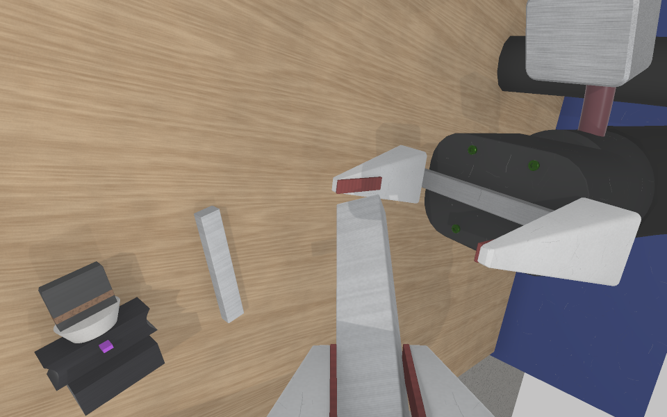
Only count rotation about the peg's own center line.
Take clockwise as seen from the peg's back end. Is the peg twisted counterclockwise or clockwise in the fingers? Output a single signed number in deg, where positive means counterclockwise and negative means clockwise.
+19
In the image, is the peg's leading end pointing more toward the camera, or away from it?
Away
